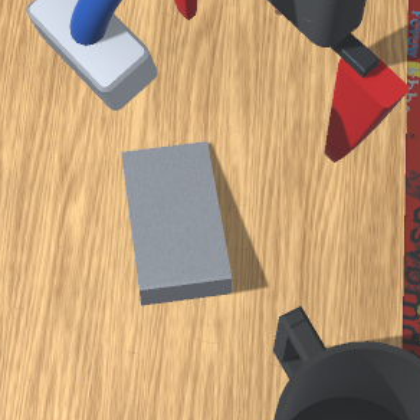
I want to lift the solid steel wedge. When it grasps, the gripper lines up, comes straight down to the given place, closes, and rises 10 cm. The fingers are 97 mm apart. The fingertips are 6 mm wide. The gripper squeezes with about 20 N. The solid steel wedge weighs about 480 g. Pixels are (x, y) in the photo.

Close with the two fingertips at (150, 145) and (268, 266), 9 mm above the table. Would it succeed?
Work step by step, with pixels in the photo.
Way in: clear.
The fingers overlap it by 6 mm from their tips.
They meet a corner or a slope.
That's too steep for friction to hold.
Answer: No
